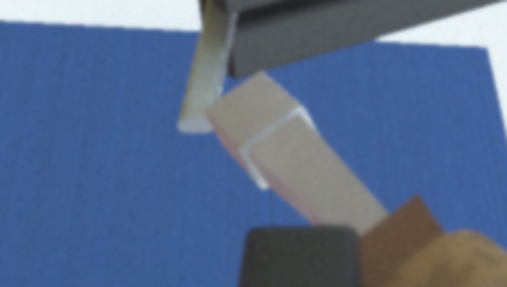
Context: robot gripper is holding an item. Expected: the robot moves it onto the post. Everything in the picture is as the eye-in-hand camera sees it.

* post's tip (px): (195, 126)
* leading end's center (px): (243, 108)
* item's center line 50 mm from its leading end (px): (392, 256)
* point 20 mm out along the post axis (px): (173, 224)
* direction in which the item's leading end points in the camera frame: [-0.44, -0.14, 0.89]
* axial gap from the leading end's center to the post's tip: 0.0058 m
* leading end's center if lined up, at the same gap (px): (189, 152)
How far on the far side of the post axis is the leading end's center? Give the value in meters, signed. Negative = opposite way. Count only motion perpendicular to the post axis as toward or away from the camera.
-0.0099
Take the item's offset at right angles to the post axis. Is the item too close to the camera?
Yes.
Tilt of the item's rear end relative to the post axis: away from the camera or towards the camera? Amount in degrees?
towards, 25°
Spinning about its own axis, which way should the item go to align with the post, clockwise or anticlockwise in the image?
It should go clockwise.
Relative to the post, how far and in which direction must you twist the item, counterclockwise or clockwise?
Twist it 21° clockwise.
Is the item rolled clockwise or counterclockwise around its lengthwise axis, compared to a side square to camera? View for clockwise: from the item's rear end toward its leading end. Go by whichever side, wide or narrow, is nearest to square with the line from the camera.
clockwise
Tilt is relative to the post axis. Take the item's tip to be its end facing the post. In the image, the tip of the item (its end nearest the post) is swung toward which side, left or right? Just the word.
left
